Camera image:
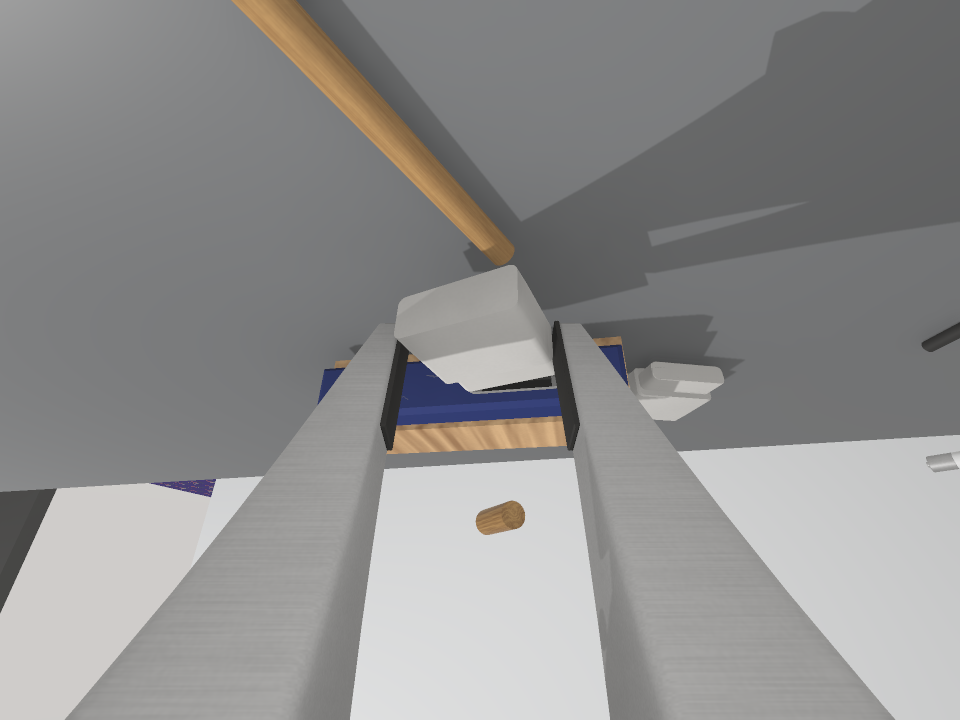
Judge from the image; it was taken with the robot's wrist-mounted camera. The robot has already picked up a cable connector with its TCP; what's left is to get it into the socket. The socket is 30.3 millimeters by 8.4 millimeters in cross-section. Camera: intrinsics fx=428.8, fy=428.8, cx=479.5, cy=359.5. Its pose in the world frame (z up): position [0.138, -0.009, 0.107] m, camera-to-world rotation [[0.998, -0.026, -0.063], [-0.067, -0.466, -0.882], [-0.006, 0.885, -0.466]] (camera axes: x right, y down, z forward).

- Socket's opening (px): (514, 377)
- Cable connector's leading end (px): (510, 372)
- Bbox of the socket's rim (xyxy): [468, 362, 562, 392]
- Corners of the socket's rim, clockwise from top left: (468, 369), (560, 362), (562, 385), (468, 392)
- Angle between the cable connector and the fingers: 78°
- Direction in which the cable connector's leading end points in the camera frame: [0.43, 0.48, 0.76]
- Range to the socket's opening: 14.0 cm
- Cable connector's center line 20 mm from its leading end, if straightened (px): (500, 337)
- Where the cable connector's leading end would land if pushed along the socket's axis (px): (516, 392)
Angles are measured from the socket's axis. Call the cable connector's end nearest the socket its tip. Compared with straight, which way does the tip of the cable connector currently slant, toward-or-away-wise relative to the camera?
Toward the camera
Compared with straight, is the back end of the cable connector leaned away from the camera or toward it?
Away from the camera
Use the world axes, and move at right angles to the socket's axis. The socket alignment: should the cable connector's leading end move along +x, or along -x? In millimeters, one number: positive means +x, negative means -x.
0
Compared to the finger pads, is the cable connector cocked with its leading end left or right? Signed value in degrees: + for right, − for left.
+25
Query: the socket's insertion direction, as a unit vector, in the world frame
[0.12, -0.99, 0.00]
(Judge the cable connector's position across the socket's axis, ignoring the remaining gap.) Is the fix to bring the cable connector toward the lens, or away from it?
Away from the lens, 5 mm.
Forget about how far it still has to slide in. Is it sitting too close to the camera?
Yes
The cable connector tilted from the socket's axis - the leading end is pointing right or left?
Right
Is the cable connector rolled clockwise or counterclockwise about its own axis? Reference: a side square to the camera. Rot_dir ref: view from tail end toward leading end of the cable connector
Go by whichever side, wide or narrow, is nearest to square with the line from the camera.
Clockwise
